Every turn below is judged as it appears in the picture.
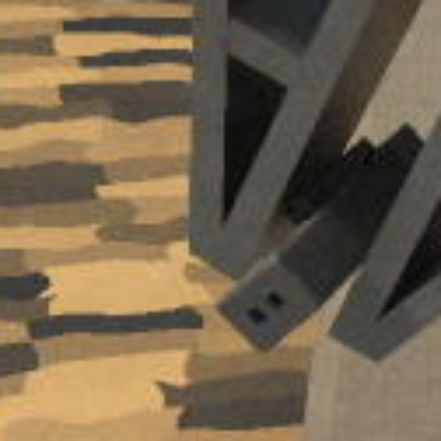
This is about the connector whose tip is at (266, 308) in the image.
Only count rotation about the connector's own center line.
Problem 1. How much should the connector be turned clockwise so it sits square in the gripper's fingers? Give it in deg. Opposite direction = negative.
-18
